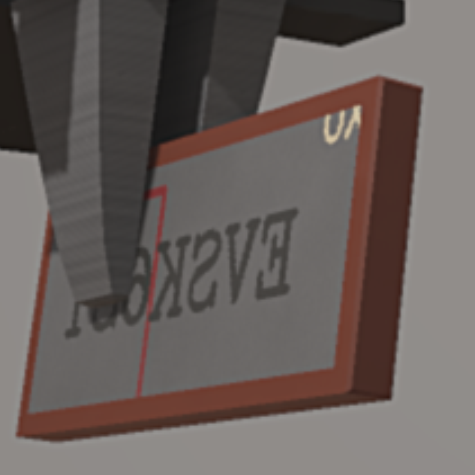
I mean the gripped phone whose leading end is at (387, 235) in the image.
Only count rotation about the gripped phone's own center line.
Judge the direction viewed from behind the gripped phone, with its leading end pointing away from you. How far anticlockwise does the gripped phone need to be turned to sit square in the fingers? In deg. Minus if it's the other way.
-5.4
